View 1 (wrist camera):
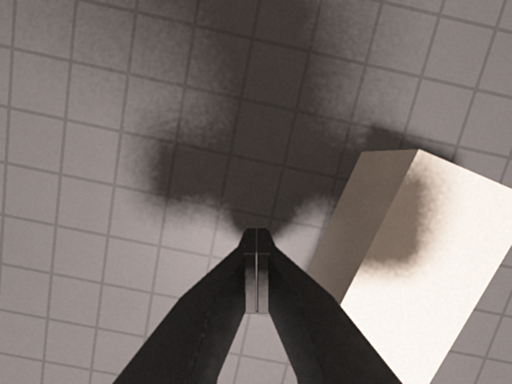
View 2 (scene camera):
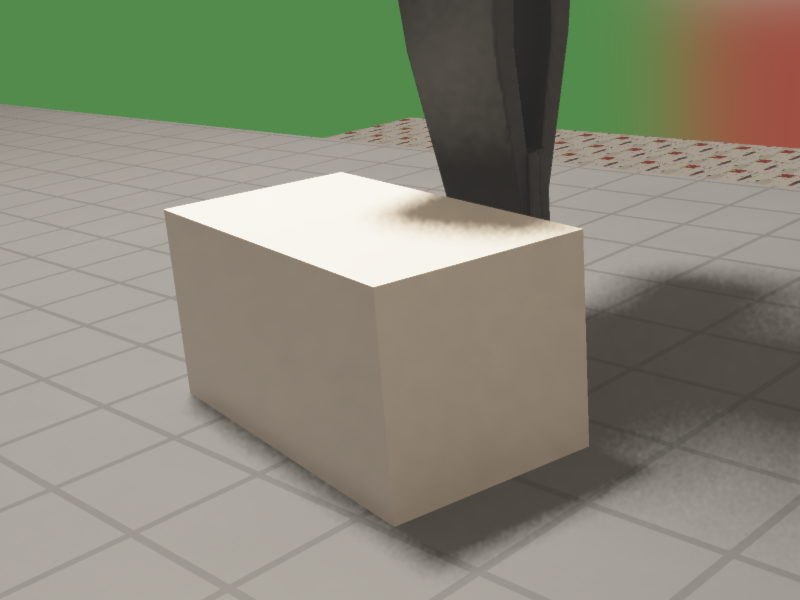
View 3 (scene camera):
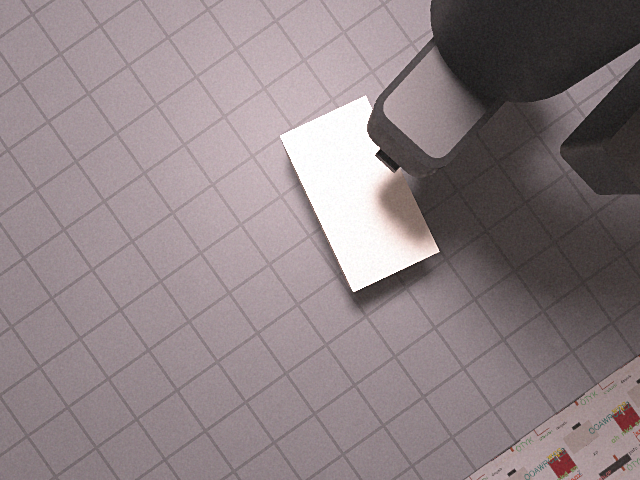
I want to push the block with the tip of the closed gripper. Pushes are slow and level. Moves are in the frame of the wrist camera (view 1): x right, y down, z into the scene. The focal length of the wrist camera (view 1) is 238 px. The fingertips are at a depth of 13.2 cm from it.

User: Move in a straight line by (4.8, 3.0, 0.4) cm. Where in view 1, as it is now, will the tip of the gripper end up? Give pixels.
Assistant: (341, 300)

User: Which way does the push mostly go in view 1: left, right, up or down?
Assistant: right

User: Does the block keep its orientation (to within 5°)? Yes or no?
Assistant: No

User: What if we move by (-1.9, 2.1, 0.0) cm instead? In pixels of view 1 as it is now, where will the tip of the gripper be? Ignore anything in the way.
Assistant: (222, 289)

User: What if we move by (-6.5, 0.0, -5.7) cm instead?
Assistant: (52, 295)

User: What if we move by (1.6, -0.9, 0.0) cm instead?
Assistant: (285, 235)

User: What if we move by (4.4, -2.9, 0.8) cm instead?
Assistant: (331, 197)
